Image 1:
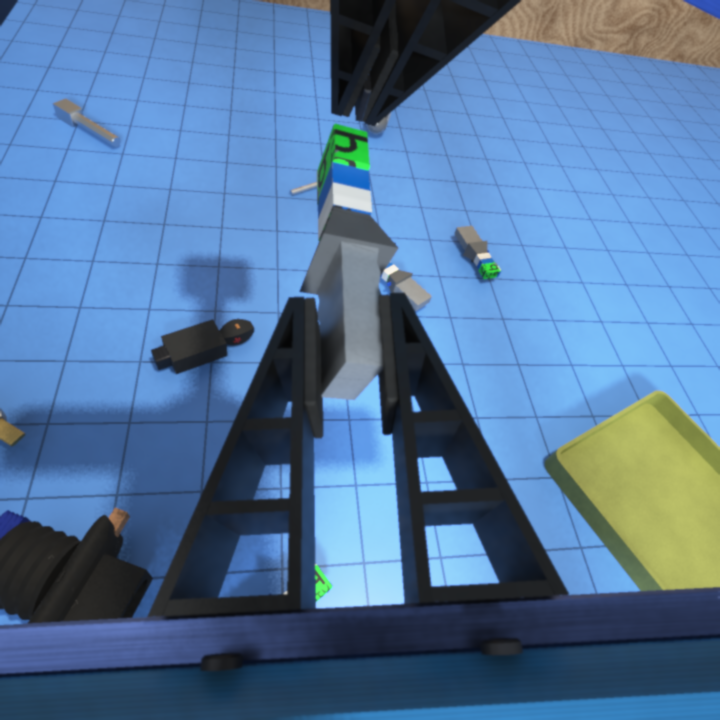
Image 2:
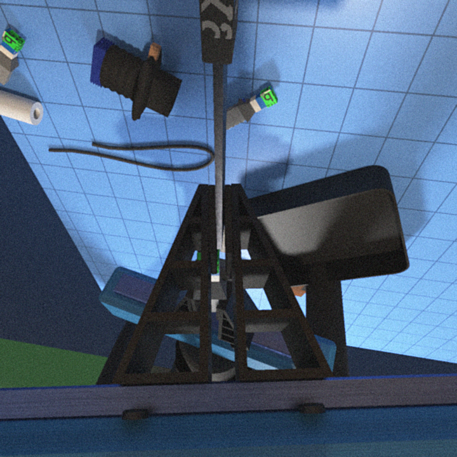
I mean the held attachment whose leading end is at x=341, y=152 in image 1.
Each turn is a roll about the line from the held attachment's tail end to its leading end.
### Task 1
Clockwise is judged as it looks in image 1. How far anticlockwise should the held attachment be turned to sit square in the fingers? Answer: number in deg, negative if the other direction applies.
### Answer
20
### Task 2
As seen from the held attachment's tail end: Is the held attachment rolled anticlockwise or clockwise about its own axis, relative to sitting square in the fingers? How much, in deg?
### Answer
Clockwise, 20 deg
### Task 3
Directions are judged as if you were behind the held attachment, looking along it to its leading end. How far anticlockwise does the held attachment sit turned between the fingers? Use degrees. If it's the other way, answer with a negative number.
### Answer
-20
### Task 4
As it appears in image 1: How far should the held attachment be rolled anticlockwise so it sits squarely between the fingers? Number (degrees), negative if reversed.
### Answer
20
